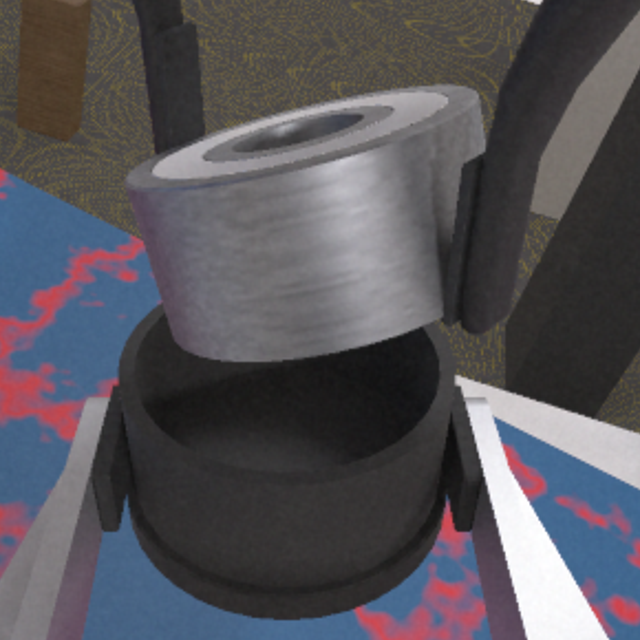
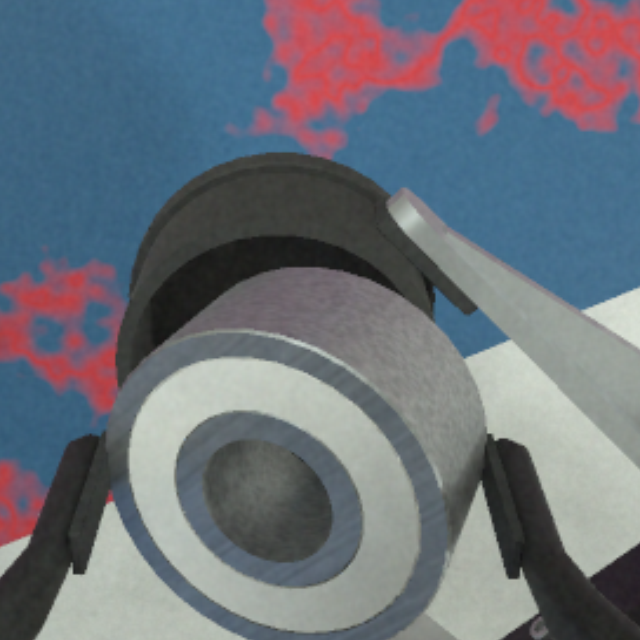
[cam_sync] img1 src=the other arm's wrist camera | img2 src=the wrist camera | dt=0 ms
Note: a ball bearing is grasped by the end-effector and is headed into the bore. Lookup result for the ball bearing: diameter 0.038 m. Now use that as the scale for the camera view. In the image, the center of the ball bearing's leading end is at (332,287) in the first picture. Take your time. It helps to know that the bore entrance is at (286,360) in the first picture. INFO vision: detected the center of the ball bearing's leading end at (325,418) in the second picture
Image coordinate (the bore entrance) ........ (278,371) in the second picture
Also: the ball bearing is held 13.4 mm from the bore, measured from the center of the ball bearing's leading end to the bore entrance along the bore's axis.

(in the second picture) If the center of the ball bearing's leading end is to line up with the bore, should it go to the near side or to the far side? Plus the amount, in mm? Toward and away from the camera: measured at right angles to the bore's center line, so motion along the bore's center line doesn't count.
1.5 mm to the far side
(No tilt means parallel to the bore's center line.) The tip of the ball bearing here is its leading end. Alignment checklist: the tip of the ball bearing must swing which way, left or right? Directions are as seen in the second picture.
left
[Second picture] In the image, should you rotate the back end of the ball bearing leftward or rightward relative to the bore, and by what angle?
Rightward, 21.3°
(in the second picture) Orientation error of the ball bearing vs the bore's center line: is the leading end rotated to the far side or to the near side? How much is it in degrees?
2.1° to the far side
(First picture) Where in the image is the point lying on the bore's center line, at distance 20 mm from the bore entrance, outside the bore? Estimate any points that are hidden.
(286,223)
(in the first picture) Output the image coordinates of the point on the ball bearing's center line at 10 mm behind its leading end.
(312,202)
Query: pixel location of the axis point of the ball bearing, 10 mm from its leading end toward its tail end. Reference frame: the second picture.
(294,462)
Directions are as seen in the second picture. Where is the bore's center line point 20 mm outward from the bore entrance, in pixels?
(274,461)
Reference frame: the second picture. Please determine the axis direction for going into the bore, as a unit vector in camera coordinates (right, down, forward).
[0.00, -0.40, 0.92]
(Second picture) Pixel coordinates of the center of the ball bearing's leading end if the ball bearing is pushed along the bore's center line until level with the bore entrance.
(323,362)
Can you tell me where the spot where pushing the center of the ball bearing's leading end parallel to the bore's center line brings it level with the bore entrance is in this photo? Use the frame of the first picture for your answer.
(328,376)
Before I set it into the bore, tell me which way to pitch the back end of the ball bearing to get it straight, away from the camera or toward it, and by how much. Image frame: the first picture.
Toward the camera by 16.5°
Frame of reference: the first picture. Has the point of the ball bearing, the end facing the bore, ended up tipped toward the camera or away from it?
Toward the camera
